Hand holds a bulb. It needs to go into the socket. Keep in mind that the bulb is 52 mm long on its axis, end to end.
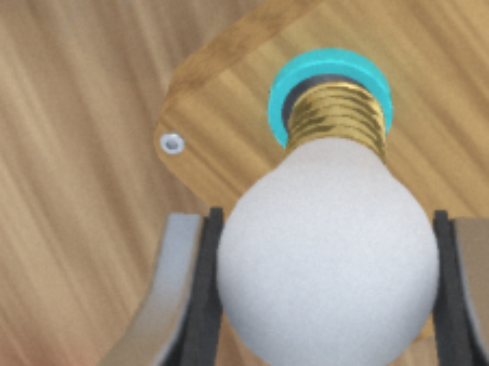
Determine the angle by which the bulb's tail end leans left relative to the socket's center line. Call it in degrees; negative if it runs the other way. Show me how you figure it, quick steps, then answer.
Leading end at (337, 119)
50 mm back along its center line: (322, 343)
If it were straight, that would be at (335, 336)
The difference has a component of 12.1 px left
At about 7.86 px/mm, that's 12.1 / 7.86 = 1.5 mm
Its tail end leans asin(1.5 / 50) = 2° that way, so its leading end points right
So: +2
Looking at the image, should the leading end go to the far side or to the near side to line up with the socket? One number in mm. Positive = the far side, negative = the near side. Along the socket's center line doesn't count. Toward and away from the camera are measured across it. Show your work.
Leading end at (337, 119), socket at (330, 115)
Gap along the axis ≈ 6.6 mm
Pushed straight in, it lands at (338, 99)
Its miss has a component of 16.3 px to the near side
Scale that way ≈ 4.66 px/mm
Offset = 16.3 / 4.66 = 3.5 mm
So: +3.5
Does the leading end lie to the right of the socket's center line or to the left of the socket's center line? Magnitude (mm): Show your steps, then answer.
Leading end at (337, 119), socket at (330, 115)
Gap along the axis ≈ 6.6 mm
Pushed straight in, it lands at (338, 99)
Its miss has a component of 7.8 px right
Scale that way ≈ 5.51 px/mm
Offset = 7.8 / 5.51 = 1.4 mm
So: right, 1.4 mm
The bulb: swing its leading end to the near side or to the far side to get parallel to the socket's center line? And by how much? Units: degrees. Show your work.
If it were straight, the bulb would be seen about 33° from end-on
It's seen about 35° from end-on
Its tail end leans 35 - 33 = 2° to the far side, so its leading end points to the near side
So: far side, 2 degrees
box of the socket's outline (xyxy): [281, 73, 378, 155]
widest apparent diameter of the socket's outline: 97 px
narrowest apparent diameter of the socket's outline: 81 px
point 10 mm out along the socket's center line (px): (329, 147)
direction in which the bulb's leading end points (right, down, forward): [0.04, -0.60, 0.80]
